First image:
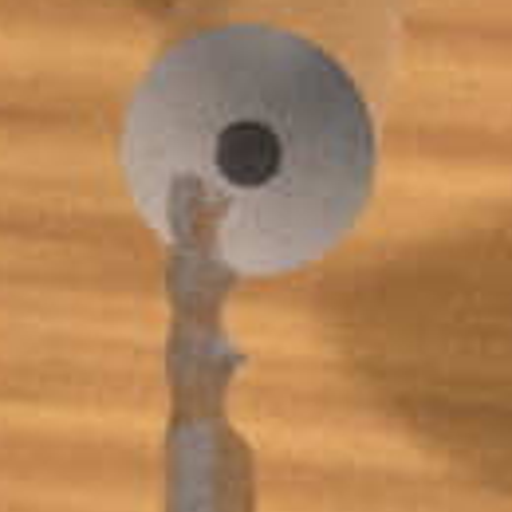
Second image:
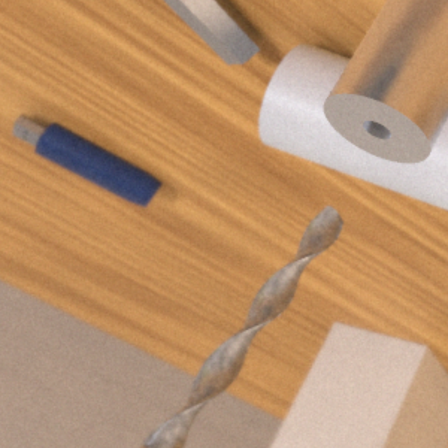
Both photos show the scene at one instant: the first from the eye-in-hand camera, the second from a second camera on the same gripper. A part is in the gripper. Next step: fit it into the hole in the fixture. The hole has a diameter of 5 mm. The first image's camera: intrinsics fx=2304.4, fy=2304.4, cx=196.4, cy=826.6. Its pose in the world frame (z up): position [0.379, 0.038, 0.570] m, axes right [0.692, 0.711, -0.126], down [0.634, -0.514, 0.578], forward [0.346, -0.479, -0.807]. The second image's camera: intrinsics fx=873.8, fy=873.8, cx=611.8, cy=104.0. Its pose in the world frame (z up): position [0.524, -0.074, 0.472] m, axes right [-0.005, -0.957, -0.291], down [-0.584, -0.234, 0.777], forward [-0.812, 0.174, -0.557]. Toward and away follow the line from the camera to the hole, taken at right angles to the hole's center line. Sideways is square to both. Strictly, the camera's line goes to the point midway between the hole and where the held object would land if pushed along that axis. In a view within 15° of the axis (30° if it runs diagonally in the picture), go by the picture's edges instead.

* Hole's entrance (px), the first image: [248, 154]
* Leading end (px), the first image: [202, 195]
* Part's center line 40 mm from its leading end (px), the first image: [208, 470]
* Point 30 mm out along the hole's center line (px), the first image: [195, 321]
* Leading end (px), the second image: [335, 215]
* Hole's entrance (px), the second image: [377, 130]
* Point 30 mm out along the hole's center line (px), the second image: [283, 299]
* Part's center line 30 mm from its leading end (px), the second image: [205, 390]
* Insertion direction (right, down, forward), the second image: [0.29, -0.78, 0.56]
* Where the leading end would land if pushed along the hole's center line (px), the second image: [377, 138]
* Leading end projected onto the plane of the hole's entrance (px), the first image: [228, 122]
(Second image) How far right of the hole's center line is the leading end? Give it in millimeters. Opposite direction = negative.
0.7
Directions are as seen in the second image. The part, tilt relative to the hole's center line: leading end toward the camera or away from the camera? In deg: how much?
Away, 2°
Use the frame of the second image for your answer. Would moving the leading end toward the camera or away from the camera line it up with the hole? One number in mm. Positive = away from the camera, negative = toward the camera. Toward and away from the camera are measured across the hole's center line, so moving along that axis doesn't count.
-2.6
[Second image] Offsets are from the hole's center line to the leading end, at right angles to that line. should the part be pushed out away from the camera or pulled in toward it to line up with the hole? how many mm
pulled in toward the camera, 2.6 mm
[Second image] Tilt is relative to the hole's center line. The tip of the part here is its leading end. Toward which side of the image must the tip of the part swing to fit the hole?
Left
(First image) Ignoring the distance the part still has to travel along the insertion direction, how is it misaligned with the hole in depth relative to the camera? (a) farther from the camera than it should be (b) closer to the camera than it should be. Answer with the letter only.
b
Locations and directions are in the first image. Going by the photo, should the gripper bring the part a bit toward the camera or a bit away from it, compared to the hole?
A bit away from the camera, 1.7 mm.
